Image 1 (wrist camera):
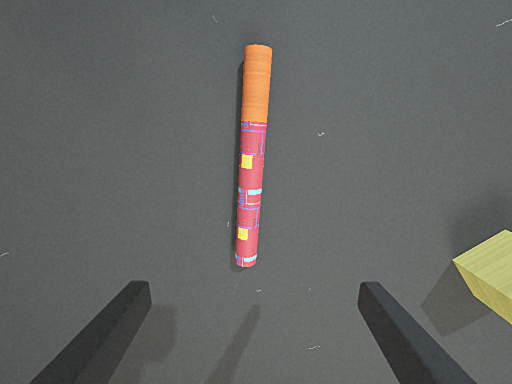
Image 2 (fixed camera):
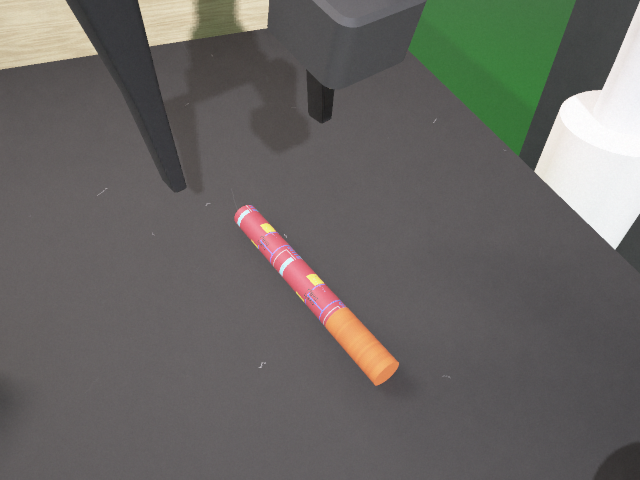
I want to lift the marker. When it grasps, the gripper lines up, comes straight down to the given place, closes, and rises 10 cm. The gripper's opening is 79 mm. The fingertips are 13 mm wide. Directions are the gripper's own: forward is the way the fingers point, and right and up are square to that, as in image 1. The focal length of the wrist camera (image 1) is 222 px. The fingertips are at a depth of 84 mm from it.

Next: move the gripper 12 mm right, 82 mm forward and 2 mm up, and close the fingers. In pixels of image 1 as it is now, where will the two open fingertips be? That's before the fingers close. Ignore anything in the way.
(217, 210) and (325, 211)

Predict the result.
It's held firmly, and lifts cleanly.

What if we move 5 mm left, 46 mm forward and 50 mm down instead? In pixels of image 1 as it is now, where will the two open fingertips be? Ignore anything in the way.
(185, 307) and (308, 307)

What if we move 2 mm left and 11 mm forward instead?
(157, 274) and (343, 275)

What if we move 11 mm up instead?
(147, 266) and (362, 267)

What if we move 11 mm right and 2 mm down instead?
(178, 297) and (385, 297)
